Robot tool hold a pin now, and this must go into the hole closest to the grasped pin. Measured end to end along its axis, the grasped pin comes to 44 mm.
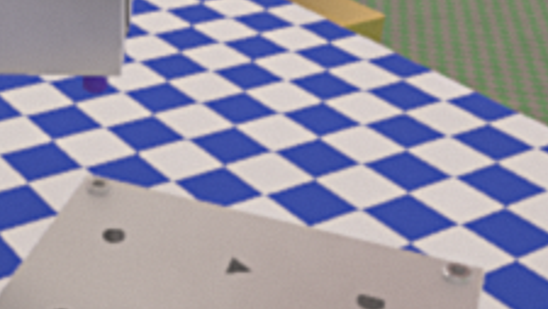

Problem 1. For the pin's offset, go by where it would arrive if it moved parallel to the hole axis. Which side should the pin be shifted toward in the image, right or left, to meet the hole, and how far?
Right, 4.4 mm
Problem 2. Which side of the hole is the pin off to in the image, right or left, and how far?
Left, 4.4 mm
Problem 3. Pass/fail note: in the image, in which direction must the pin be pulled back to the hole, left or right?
Right
